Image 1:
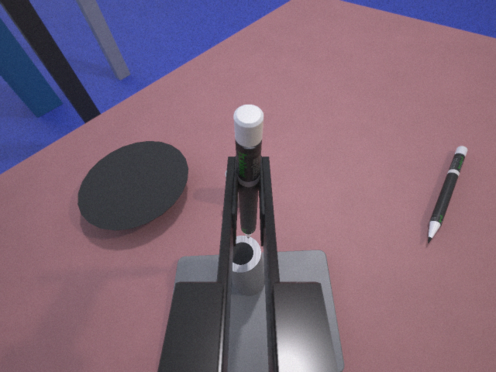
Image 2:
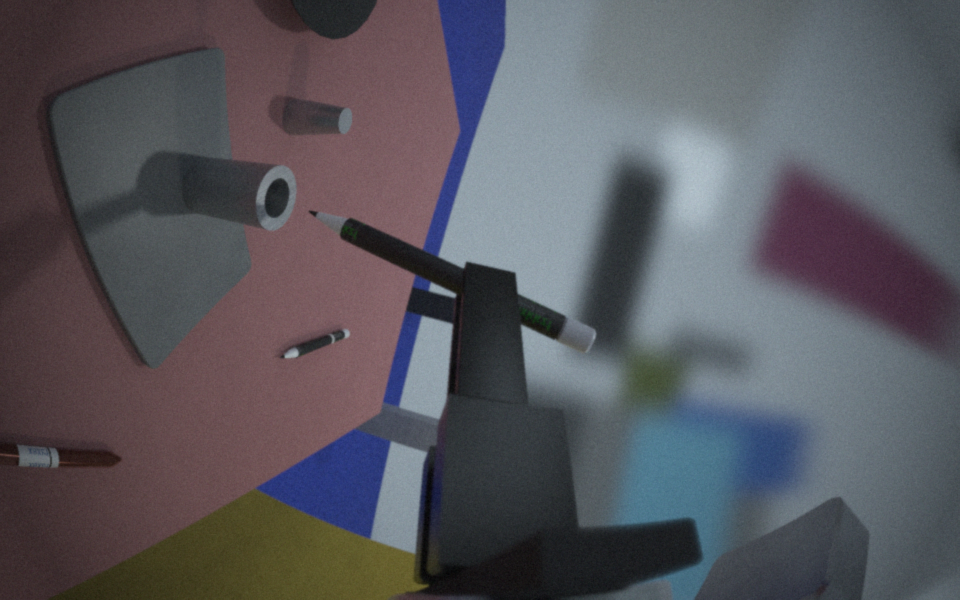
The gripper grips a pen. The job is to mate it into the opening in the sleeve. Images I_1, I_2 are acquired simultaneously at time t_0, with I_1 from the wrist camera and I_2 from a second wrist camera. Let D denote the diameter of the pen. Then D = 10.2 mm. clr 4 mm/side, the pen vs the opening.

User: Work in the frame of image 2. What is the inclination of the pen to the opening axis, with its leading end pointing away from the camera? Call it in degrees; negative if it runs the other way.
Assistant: 4

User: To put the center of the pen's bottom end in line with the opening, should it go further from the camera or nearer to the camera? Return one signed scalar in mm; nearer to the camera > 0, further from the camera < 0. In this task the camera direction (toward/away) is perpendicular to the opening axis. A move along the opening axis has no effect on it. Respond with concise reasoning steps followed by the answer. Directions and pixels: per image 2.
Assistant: Image 2: leading end at (309, 211), opening at (277, 198)
Image 1: leading end at (248, 237), opening at (241, 253)
Let g be the gap along the axis, d the offset away from image 2's camera, and s the offset downward in image 2
s ≈ 3.0 mm
In image 2 it looks 15.8 mm out along the axis: 0.79 g + 0.61 d - 0.01 s = 15.8
In image 1 it looks 8.1 mm across the axis (right is positive): 0.75 d + 0.67 s = 8.1
Solving: g = 13.8 mm, d = 8.1 mm
Final answer: 8.1

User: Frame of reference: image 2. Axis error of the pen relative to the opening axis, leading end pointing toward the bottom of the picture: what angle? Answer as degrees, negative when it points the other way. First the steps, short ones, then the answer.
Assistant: Leading end at (309, 211)
50 mm back along its center line: (400, 253)
If it were straight, that would be at (410, 232)
The difference has a component of 22.1 px toward the bottom of the picture
At about 2.47 px/mm, that's 22.1 / 2.47 = 8.9 mm
Its rear end leans asin(8.9 / 50) = 10° that way, so its leading end points toward the top of the picture
Final answer: -10
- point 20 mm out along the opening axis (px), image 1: (237, 241)
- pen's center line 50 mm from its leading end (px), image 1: (248, 210)
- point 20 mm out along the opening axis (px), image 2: (312, 204)
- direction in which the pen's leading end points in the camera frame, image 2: [-0.90, -0.42, 0.11]
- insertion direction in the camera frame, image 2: [-0.97, -0.25, 0.05]
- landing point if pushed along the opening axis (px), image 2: (285, 206)
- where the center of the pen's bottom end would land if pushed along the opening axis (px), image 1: (250, 246)
